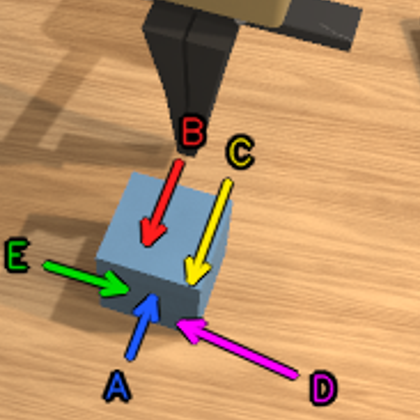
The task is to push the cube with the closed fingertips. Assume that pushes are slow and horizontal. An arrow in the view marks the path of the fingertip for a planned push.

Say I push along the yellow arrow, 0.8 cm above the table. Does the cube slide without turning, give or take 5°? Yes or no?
No
